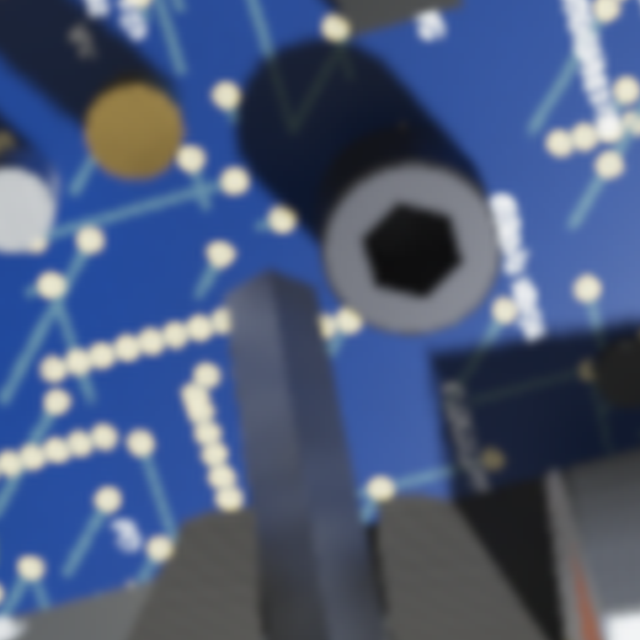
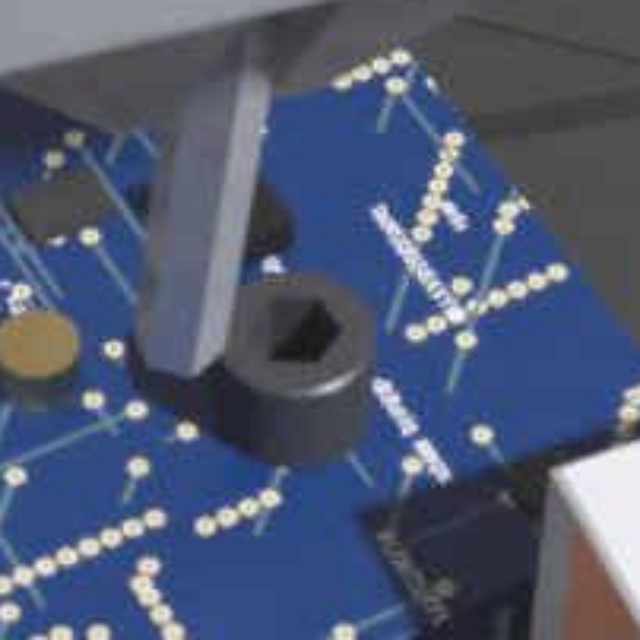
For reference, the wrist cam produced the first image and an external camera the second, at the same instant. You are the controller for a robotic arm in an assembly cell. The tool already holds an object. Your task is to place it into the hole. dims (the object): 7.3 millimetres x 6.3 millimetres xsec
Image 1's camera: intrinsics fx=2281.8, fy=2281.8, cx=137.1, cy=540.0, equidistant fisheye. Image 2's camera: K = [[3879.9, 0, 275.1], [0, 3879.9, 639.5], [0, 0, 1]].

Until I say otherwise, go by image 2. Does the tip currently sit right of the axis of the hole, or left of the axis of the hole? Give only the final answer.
left
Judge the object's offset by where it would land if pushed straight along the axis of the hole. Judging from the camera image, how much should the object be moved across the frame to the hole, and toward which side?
9.1 mm toward the right
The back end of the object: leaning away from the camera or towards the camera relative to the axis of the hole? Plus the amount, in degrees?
8° towards
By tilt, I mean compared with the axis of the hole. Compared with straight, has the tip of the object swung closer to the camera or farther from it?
farther
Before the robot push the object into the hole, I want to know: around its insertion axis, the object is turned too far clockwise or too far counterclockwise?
Too far clockwise
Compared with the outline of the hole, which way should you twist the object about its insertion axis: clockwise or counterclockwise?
Twist it counterclockwise.
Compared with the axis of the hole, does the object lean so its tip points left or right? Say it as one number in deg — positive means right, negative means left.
-5
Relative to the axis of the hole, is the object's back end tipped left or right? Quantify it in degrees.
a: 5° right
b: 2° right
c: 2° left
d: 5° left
a
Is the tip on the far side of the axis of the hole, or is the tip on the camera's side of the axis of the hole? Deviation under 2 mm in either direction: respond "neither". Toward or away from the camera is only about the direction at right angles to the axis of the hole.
camera's side
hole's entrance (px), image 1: (412, 251)
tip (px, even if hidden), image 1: (271, 311)
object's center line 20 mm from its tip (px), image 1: (297, 467)
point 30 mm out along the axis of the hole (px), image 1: (452, 412)
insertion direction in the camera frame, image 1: [0.03, -0.43, 0.90]
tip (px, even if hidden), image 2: (178, 340)
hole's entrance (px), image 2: (294, 329)
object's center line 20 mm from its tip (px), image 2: (200, 198)
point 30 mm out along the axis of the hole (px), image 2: (301, 66)
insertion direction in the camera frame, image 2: [-0.01, 0.57, 0.82]
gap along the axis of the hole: 4.6 mm
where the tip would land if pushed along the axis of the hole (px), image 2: (178, 378)
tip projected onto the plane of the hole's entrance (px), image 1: (270, 289)
